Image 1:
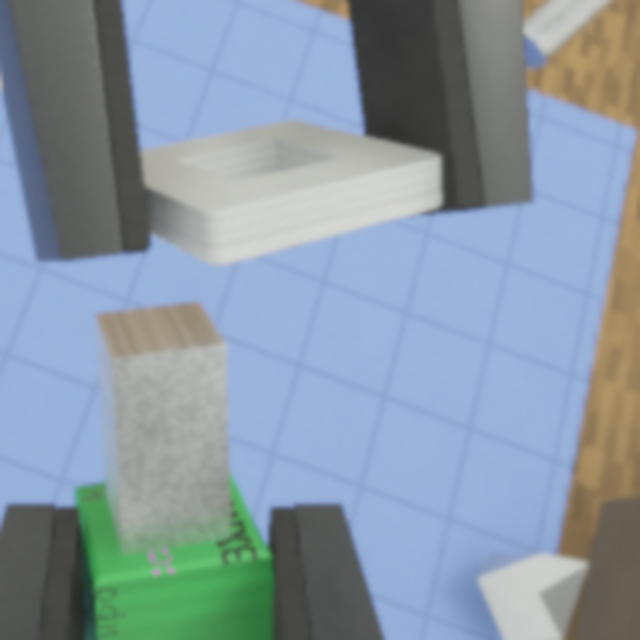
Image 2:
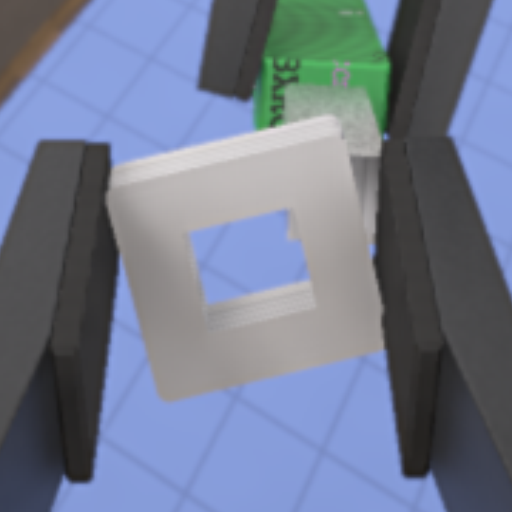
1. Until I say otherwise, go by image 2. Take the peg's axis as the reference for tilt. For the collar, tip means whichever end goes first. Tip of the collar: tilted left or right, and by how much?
Left by 2°
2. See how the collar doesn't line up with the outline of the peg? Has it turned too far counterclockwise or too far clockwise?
counterclockwise
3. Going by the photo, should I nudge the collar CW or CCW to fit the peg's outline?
Nudge it 16° CW.
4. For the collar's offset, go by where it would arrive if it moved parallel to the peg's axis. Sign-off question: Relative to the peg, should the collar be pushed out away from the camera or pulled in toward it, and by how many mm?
Out away from the camera, 2.0 mm
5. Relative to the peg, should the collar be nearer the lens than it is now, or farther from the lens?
Farther
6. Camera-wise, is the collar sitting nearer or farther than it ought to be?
nearer
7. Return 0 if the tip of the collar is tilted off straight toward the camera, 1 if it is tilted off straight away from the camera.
0
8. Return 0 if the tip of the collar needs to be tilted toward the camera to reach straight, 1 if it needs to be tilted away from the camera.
1
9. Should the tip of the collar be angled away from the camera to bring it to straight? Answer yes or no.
yes
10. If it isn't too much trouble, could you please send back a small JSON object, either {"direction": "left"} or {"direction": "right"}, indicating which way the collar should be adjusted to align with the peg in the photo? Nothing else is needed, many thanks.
{"direction": "right"}
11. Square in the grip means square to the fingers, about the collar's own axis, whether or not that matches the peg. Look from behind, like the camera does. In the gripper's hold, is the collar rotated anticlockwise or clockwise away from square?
It's rotated anticlockwise by 12 degrees.
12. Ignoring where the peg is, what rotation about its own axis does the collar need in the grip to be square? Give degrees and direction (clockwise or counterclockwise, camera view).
12° clockwise
